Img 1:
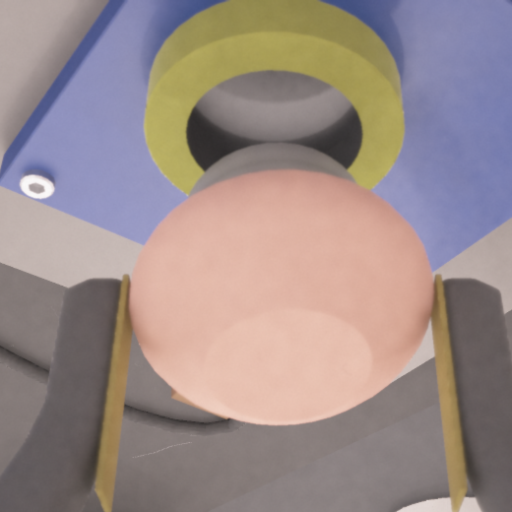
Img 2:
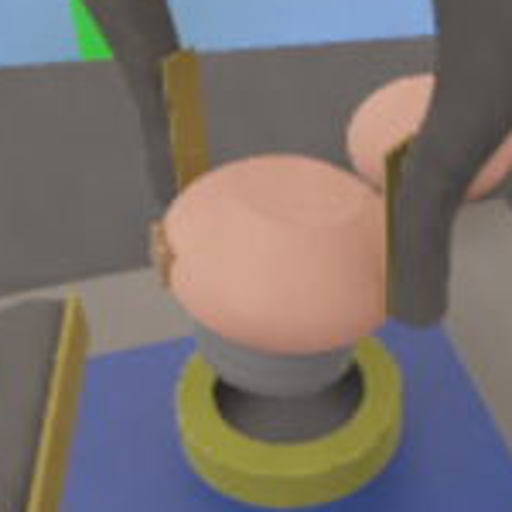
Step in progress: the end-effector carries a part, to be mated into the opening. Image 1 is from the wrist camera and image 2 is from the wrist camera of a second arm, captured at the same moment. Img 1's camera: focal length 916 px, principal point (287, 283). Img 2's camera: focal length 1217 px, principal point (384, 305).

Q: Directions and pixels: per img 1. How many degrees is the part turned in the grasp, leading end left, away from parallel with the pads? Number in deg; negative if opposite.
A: 4

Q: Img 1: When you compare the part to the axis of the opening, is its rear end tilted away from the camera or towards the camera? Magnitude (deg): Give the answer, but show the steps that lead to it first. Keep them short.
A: If it were straight, the part would be seen about 50° from end-on
It's seen about 39° from end-on
Its rear end leans 50 - 39 = 11° towards the camera, so its leading end points away from the camera
=> towards, 11°

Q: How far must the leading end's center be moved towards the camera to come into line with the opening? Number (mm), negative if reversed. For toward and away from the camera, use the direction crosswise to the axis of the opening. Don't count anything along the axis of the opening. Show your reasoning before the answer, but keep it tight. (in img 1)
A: Img 1: leading end at (274, 213), opening at (274, 138)
Img 2: leading end at (273, 346), opening at (289, 387)
Let g be the gap along the axis, d the offset away from img 1's camera, and s the offset to the right in img 1
s ≈ 0.1 mm
In img 1 it looks 11.0 mm out along the axis: 0.71 g + 0.71 d = 11.0
In img 2 it looks 6.9 mm out along the axis: 0.7 g - 0.52 d - 0.48 s = 6.9
Solving: g = 12.3 mm, d = 3.2 mm
=> 3.2

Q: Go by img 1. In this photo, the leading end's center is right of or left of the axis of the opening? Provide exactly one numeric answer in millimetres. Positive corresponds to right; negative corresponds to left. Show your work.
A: Leading end at (274, 213), opening at (274, 138)
Gap along the axis ≈ 12.3 mm
Pushed straight in, it lands at (275, 153)
Its miss has a component of 0.9 px right
Scale that way ≈ 6.51 px/mm
Offset = 0.9 / 6.51 = 0.1 mm
=> 0.1

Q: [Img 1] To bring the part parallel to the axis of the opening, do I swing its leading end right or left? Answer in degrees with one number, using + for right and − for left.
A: 4

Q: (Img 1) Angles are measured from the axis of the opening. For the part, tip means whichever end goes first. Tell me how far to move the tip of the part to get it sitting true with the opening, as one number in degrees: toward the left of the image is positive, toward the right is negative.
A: -4°
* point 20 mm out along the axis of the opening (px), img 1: (273, 241)
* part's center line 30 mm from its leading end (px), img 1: (287, 367)
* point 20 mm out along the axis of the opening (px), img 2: (283, 301)
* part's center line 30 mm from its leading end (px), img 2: (296, 191)
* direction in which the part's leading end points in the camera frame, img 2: [-0.17, 0.80, 0.57]
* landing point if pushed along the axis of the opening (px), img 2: (277, 398)
